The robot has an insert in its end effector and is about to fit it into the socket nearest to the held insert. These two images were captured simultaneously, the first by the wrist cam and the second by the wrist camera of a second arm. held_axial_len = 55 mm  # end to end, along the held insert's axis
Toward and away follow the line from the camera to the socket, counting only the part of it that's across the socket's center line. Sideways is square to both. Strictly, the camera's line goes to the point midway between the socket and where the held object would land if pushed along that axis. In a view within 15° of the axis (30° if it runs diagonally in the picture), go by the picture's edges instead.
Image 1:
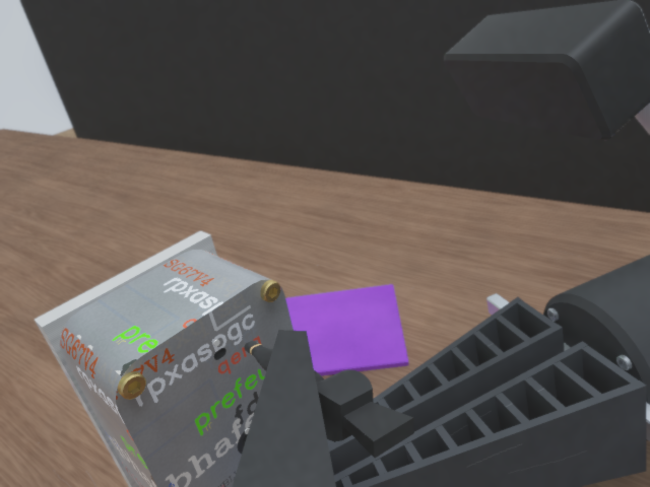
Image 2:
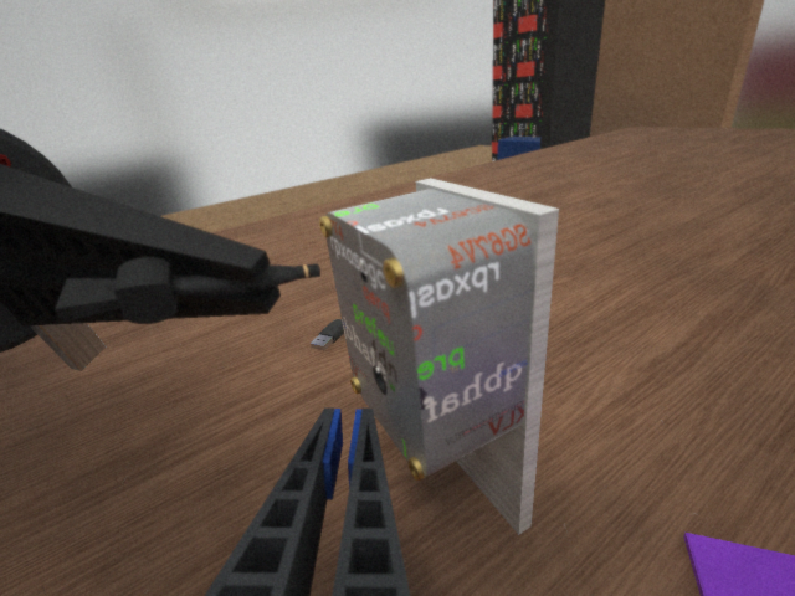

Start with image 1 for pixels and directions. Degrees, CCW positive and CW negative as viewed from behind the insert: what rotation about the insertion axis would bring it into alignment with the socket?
14°

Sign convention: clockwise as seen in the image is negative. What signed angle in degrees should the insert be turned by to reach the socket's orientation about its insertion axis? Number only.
14

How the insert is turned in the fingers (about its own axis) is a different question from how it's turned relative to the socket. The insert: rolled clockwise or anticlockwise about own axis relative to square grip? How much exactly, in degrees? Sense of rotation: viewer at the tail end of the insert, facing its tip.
1° anticlockwise

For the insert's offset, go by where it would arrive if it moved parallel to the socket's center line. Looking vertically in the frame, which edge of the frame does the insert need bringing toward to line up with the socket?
The bottom edge

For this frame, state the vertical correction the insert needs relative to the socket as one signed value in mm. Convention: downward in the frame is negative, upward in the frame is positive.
-6.3 mm

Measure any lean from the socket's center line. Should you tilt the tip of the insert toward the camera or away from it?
toward

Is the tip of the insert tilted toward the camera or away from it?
away

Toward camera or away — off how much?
4.9 mm toward the camera.

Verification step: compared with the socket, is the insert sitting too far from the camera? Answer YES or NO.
NO
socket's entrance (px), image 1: x=220, y=353
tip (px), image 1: x=250, y=345
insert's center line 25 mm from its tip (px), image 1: x=303, y=379
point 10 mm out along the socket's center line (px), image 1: x=240, y=367
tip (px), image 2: x=319, y=270
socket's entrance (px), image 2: x=364, y=277
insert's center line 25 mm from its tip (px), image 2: x=216, y=282
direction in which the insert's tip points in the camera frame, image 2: [0.92, -0.14, 0.36]
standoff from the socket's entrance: 13.4 mm
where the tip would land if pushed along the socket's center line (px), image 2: x=365, y=256
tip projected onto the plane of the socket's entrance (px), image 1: x=222, y=328
